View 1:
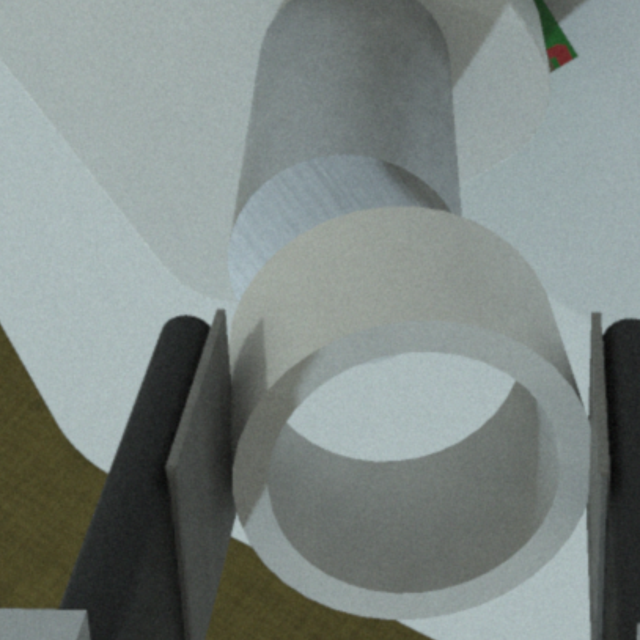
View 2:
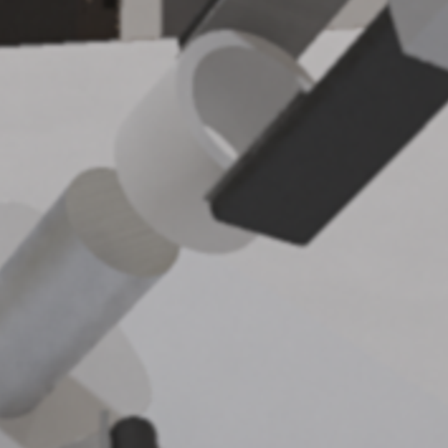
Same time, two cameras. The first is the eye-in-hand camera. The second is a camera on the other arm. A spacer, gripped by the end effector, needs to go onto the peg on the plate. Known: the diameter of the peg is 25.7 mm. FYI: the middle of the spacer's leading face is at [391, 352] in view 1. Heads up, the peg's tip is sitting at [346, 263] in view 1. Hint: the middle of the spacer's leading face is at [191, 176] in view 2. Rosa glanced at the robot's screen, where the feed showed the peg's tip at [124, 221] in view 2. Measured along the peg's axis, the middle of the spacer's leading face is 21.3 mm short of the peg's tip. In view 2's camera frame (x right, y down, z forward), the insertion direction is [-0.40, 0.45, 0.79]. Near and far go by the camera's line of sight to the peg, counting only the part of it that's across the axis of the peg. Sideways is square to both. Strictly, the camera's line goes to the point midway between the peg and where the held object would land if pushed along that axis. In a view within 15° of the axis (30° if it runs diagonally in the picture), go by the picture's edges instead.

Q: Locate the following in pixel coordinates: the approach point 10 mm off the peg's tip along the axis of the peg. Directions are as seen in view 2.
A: [151, 190]
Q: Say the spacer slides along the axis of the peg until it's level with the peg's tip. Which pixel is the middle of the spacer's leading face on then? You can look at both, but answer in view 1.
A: [391, 253]
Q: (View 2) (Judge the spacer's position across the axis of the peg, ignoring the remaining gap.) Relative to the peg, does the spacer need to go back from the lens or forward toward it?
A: Back from the lens, 3 mm.
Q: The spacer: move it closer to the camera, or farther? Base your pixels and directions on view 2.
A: Farther
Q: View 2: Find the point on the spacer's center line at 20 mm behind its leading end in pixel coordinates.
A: [252, 115]
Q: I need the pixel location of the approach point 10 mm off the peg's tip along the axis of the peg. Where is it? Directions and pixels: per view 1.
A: [344, 307]
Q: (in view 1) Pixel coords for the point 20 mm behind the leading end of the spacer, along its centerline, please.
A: [413, 467]
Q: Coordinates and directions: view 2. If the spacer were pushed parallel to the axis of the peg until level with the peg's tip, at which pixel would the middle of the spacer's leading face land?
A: [130, 243]
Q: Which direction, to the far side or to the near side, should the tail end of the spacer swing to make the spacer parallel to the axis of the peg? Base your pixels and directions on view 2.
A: Far side
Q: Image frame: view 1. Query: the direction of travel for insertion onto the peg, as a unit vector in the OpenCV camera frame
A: [0.02, -0.51, 0.86]
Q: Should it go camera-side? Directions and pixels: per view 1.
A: No.
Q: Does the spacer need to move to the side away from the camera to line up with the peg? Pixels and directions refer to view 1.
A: Yes
